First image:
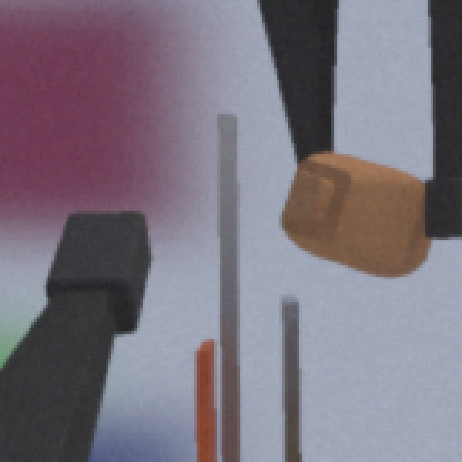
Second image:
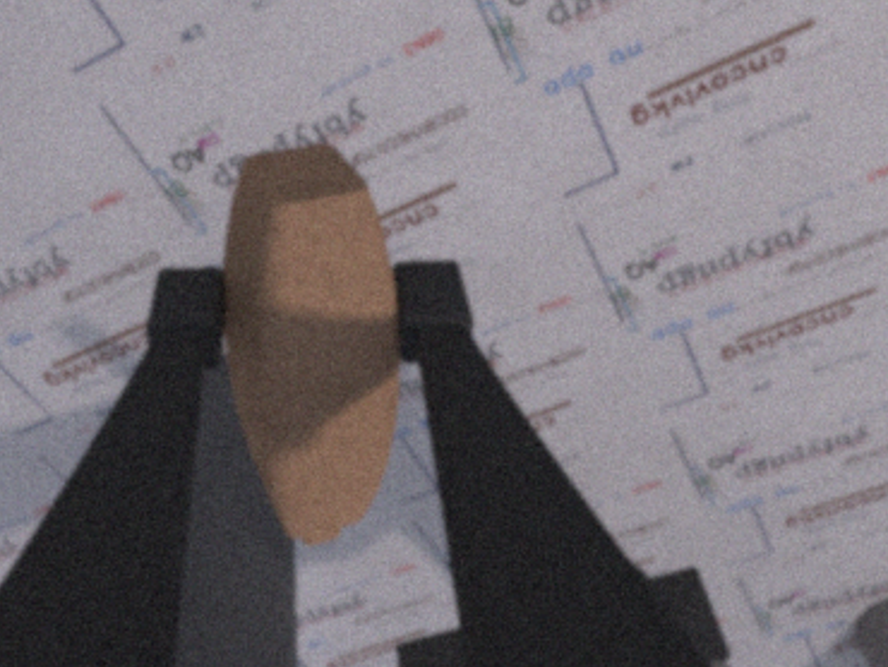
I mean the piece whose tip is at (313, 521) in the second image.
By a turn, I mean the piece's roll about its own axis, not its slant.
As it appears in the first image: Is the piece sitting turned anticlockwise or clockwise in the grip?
clockwise
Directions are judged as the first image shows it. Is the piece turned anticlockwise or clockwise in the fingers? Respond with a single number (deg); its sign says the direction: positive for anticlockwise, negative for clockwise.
-18
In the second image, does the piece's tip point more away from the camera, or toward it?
away
